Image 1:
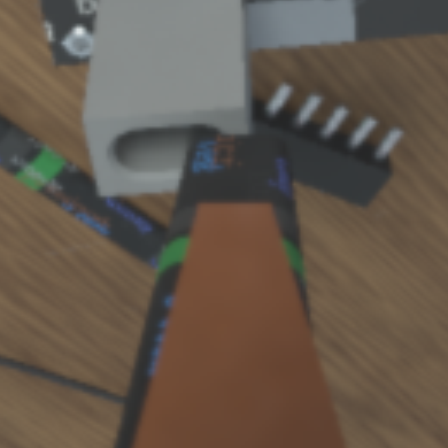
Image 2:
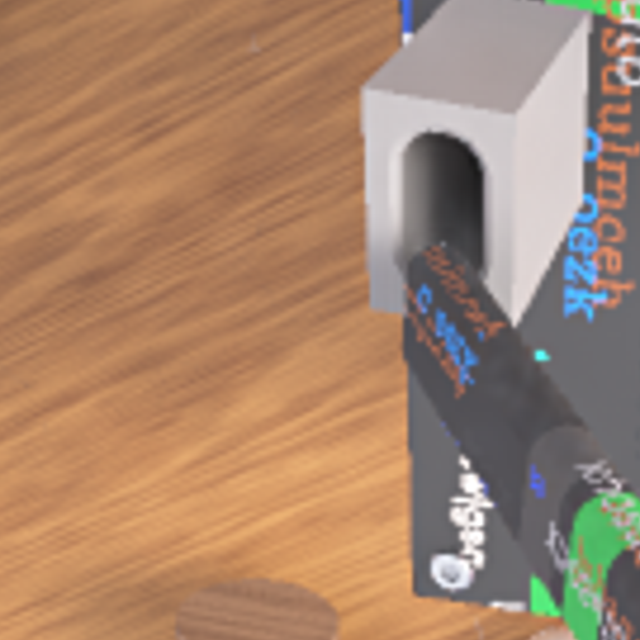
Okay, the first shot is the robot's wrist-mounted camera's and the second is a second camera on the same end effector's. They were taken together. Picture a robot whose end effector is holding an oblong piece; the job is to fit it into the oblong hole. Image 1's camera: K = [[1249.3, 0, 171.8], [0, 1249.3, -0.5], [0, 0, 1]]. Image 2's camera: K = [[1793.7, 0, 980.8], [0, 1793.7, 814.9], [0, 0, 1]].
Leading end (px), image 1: (238, 157)
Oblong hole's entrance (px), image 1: (170, 153)
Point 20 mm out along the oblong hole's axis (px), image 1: (165, 270)
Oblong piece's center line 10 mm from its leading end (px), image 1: (237, 176)
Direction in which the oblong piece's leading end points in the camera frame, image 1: [0.07, -0.10, 0.99]
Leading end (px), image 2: (436, 311)
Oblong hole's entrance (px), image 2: (440, 215)
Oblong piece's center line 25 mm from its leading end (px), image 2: (520, 439)
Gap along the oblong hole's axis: 2 mm
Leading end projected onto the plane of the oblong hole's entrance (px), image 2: (440, 304)
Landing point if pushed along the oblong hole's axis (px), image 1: (237, 148)
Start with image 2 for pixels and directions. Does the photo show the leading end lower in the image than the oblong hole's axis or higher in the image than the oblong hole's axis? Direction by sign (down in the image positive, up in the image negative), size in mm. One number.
+9
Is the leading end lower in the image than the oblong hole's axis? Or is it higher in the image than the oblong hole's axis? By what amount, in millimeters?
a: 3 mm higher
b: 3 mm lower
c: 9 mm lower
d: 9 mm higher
c
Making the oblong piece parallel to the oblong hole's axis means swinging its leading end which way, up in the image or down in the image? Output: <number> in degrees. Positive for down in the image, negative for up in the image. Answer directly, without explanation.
+6.1
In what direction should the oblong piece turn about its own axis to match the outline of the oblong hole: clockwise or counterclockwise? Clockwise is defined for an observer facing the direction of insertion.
Counterclockwise
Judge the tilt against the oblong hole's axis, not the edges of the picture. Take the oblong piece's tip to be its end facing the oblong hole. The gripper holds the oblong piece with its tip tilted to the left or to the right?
The tip is tilted to the left.
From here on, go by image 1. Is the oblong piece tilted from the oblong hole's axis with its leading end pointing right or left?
Right
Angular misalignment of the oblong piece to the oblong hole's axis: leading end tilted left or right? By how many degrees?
2.2 degrees right
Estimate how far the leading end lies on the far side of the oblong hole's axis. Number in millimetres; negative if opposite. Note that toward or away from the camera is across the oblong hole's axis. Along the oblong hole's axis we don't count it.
-1
